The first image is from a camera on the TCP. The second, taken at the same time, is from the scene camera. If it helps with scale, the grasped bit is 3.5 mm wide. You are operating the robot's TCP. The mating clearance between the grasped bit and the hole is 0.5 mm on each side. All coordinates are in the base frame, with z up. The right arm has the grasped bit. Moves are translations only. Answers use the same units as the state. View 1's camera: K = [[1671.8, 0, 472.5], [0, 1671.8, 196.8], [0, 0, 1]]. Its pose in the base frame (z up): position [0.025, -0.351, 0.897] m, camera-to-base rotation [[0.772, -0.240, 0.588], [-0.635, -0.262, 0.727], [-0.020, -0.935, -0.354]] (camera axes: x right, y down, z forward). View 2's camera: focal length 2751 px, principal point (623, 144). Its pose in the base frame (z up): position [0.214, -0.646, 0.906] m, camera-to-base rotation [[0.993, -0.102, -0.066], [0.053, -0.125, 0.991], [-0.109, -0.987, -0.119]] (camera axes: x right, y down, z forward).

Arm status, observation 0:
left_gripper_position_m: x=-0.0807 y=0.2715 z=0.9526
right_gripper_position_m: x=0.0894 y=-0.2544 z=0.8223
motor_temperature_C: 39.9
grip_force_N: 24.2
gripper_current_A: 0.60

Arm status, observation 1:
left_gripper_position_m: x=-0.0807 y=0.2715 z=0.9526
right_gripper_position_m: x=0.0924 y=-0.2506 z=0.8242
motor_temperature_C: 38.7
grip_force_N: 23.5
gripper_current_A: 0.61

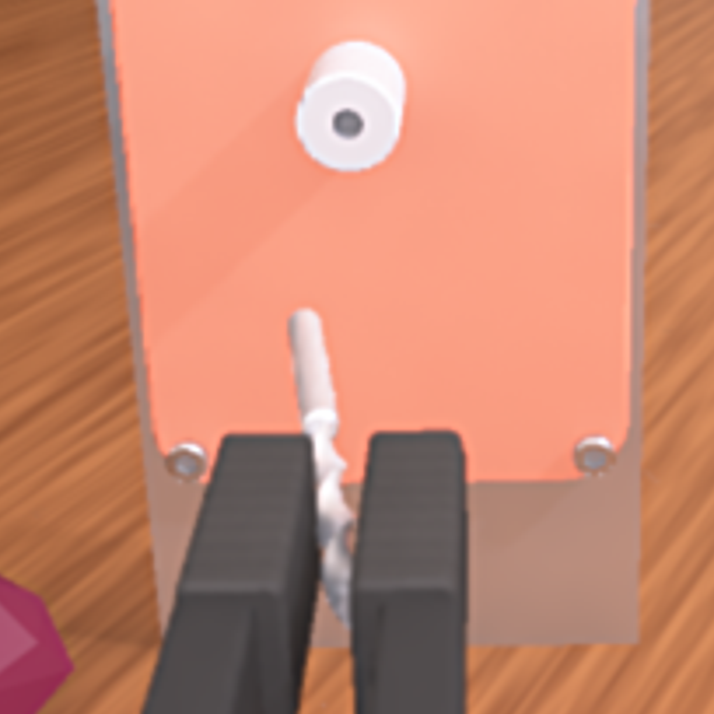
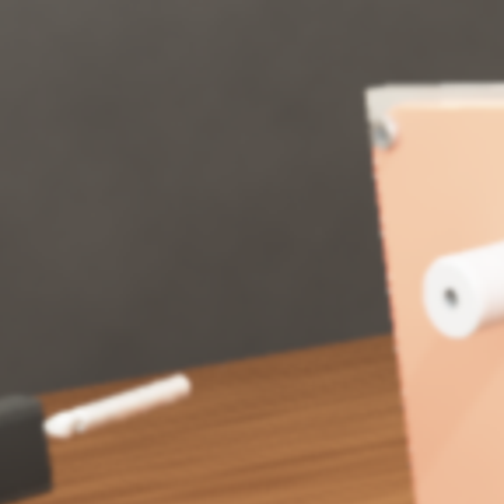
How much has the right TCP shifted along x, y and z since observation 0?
x=0.0030 y=0.0038 z=0.0019

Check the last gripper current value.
0.61 A

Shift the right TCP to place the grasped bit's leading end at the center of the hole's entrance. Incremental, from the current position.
x=0.0385 y=0.0460 z=0.0020

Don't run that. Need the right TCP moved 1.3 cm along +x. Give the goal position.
x=0.1054 y=-0.2506 z=0.8242
